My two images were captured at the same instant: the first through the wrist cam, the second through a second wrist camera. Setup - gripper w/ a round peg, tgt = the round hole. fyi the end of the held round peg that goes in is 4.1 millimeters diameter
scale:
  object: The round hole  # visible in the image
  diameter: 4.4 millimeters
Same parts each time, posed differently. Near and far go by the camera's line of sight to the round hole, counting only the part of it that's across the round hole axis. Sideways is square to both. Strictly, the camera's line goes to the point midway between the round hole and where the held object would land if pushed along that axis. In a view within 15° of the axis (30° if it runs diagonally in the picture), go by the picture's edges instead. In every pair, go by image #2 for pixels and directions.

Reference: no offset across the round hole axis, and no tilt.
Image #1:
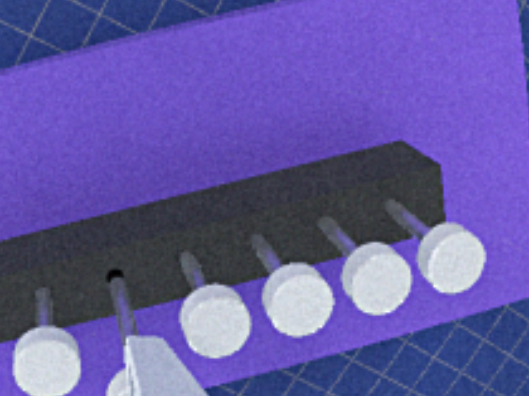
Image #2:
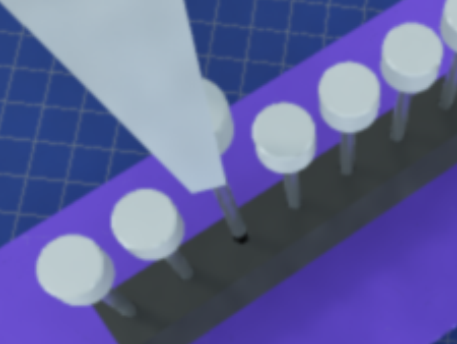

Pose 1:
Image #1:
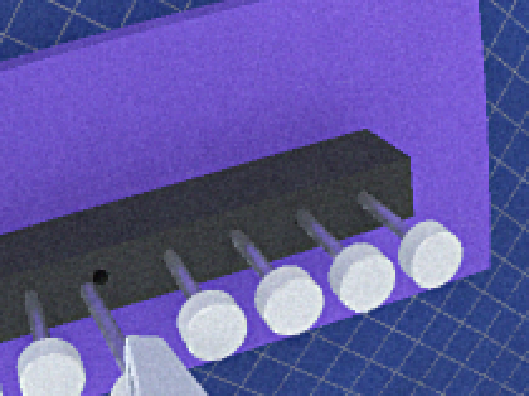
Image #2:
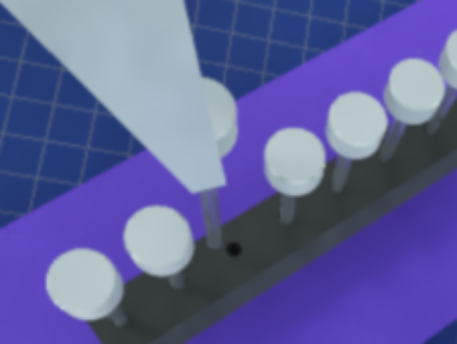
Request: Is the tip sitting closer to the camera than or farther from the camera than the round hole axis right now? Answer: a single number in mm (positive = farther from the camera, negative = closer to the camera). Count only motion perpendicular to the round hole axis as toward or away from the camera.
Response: 0
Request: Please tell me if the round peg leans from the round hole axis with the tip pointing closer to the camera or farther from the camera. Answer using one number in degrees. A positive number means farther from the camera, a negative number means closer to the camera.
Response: -5

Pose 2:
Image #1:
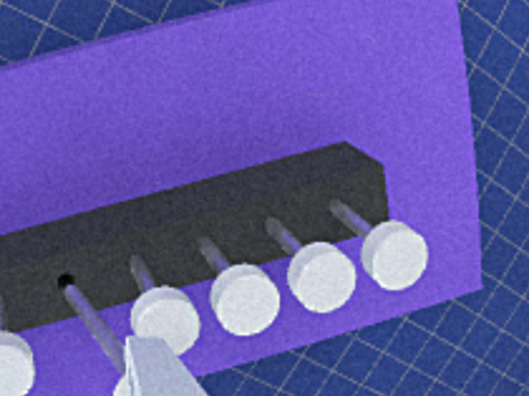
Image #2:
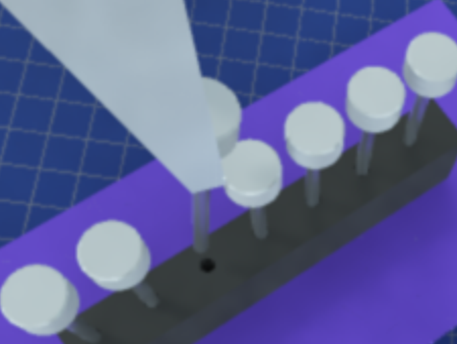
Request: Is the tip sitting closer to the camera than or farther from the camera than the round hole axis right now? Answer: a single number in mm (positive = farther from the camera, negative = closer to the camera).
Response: 2
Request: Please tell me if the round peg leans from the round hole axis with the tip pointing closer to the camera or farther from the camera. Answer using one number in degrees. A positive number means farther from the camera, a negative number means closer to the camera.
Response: 0

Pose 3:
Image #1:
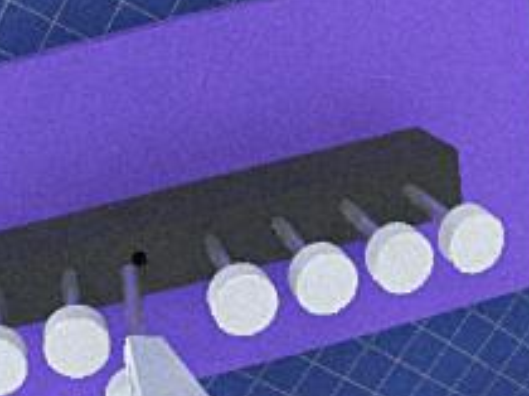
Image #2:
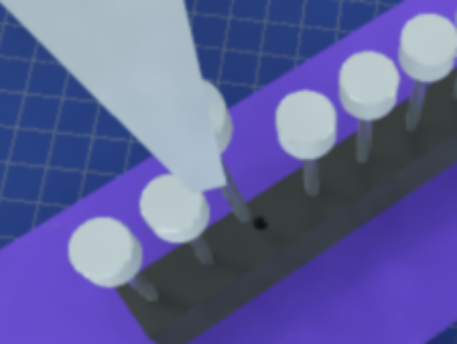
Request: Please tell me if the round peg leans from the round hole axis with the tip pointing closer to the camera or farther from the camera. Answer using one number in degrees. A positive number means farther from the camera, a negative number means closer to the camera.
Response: 4

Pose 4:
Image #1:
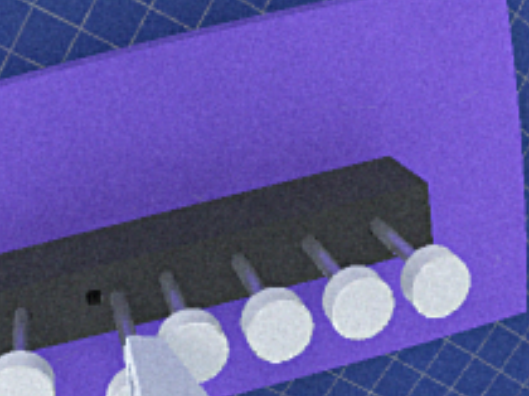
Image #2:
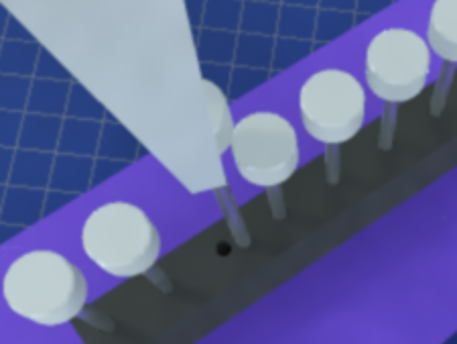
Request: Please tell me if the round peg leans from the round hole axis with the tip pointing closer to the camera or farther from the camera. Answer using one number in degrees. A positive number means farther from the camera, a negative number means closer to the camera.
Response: -4

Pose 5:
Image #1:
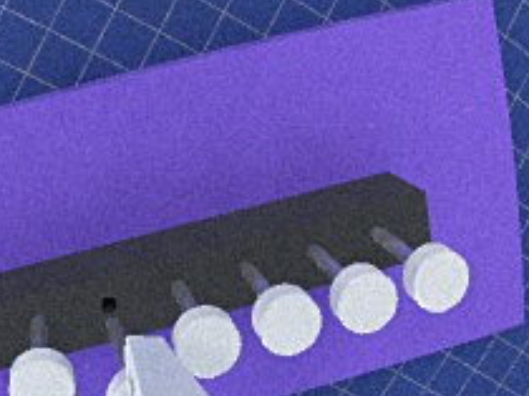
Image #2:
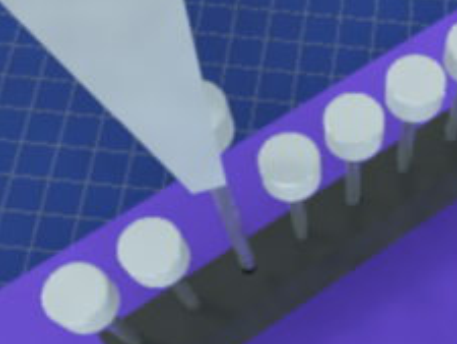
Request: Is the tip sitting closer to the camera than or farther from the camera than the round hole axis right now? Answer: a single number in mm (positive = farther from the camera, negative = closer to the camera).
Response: -2
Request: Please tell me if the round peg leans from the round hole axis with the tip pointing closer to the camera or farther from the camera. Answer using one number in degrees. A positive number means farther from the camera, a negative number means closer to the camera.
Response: -7
